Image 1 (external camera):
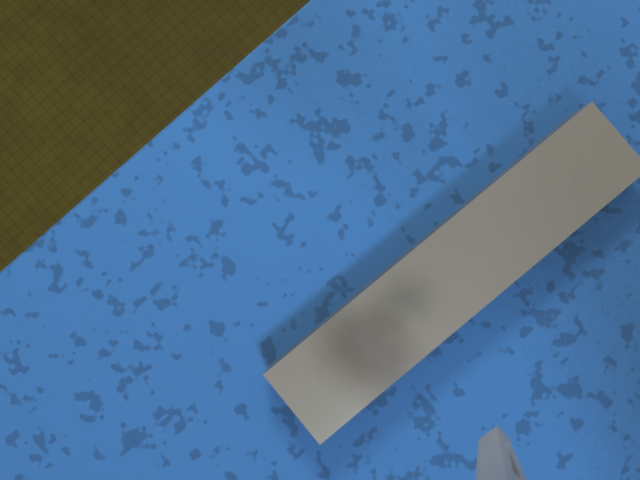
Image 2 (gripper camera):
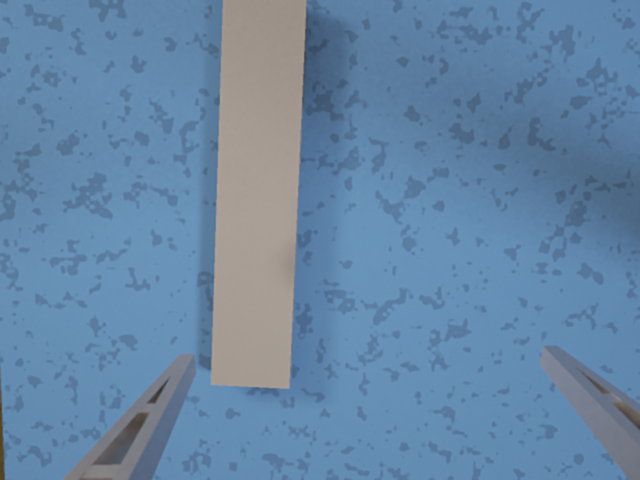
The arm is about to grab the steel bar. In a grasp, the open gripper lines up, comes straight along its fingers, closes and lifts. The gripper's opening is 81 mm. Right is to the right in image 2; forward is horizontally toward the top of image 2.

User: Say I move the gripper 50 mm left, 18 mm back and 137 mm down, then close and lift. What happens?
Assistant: It swings in the fingers, since they grip too far from its center of mass.

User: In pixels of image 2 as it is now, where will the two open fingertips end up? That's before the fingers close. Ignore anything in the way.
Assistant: [181, 307] and [324, 304]
